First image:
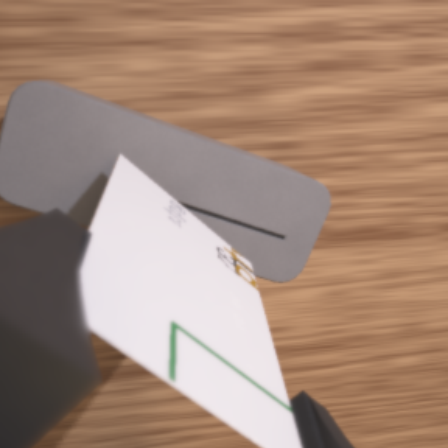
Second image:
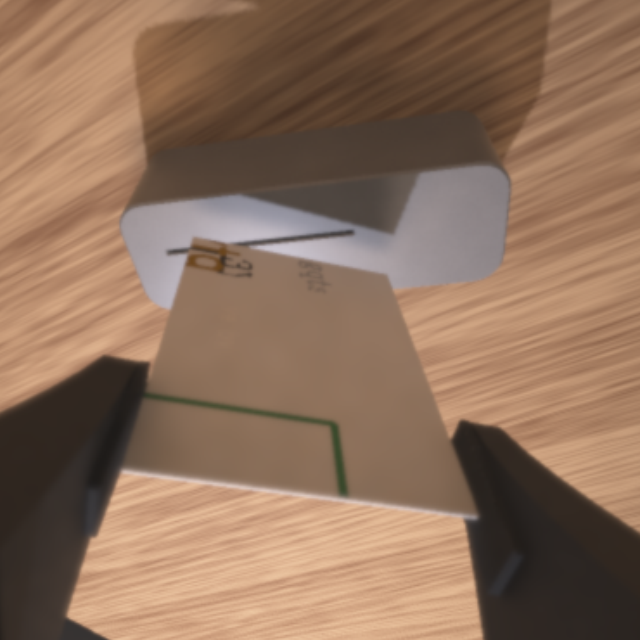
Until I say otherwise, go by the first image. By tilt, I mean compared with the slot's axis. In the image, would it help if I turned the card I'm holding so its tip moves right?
No
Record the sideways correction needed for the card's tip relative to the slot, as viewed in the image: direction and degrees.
Left, 8.3°
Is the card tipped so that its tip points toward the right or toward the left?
Its tip points toward the right.
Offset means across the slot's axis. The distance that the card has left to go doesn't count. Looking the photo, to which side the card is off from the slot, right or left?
Left
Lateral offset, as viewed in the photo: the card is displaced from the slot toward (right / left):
Left
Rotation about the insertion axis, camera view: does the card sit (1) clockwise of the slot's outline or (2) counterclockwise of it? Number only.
1
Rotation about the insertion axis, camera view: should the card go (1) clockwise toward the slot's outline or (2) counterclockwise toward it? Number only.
2
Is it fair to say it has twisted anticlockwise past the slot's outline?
No
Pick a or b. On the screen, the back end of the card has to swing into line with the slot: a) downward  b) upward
b
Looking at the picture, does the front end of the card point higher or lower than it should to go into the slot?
higher
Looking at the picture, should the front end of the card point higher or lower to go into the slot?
lower
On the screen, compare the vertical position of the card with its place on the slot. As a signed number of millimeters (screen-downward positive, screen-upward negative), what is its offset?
-4 mm
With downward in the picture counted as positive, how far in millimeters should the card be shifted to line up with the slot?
+4 mm
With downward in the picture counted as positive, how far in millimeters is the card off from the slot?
-4 mm
